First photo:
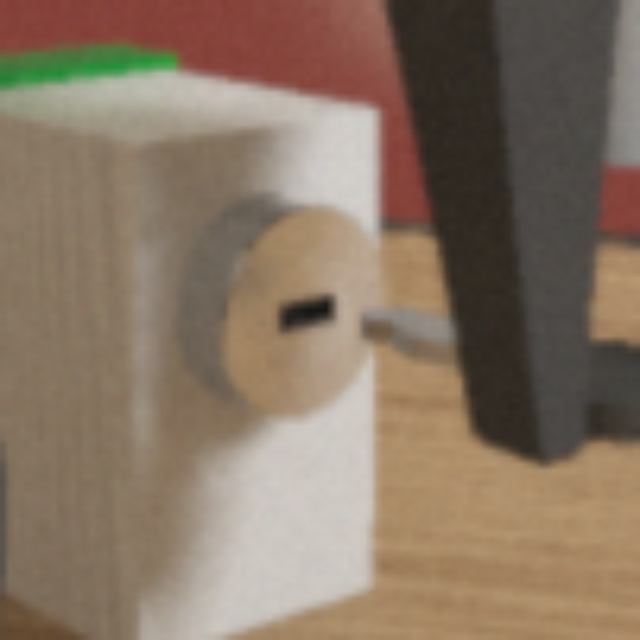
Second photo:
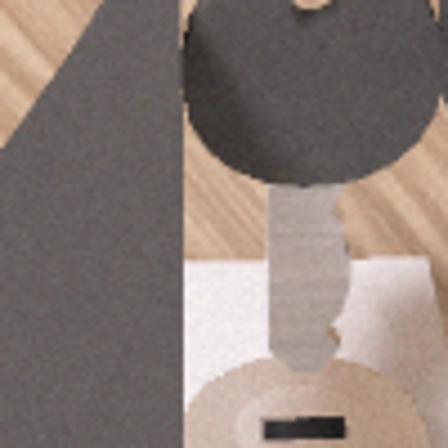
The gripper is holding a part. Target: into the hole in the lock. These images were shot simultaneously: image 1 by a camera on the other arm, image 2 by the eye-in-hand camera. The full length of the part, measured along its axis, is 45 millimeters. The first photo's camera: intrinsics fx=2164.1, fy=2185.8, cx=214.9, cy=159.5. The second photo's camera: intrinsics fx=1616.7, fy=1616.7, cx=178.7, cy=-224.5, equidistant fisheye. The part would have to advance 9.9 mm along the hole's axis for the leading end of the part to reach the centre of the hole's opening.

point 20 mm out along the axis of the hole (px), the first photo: (431, 350)
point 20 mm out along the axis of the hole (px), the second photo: (311, 275)
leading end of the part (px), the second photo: (307, 363)
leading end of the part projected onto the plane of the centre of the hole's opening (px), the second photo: (303, 436)

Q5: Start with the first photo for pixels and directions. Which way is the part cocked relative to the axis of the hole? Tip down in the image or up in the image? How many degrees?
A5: 0.5° down

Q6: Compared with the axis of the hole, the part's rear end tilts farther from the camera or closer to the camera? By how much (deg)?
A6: 1.1° farther

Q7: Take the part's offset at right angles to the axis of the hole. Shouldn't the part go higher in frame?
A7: No

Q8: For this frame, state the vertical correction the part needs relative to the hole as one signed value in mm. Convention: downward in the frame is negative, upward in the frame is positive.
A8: -1.1 mm
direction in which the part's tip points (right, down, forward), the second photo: [0.03, 0.94, 0.34]
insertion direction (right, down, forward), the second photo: [0.01, 0.94, 0.34]
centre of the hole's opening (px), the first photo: (307, 313)
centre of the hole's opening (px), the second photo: (303, 428)
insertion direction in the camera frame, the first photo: [-0.63, -0.14, 0.76]

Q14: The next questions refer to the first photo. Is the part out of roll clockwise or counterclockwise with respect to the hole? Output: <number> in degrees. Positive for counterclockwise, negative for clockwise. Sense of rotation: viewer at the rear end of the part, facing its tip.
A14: 0.0
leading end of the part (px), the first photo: (367, 321)
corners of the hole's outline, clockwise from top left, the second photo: (260, 418), (344, 416), (347, 439), (262, 441)
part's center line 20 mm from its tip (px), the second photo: (310, 196)
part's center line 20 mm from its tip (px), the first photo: (502, 359)
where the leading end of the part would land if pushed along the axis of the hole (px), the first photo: (308, 303)
